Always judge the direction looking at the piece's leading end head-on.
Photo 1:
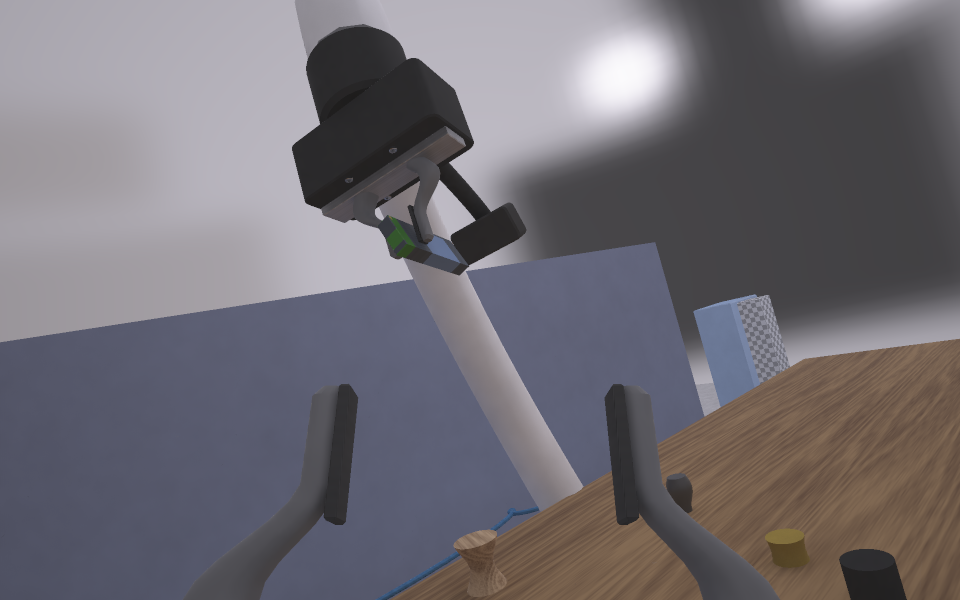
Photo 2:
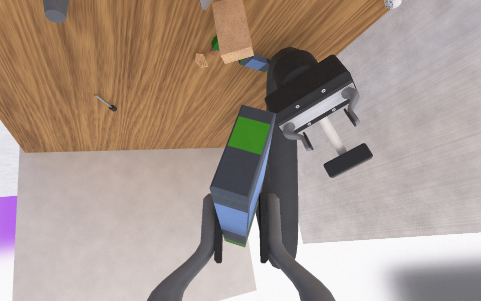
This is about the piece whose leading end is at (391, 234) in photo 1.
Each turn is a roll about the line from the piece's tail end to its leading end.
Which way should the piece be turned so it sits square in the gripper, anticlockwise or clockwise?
Clockwise
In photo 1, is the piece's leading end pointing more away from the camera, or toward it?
Toward
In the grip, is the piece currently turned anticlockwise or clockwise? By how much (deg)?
Anticlockwise, 18 degrees
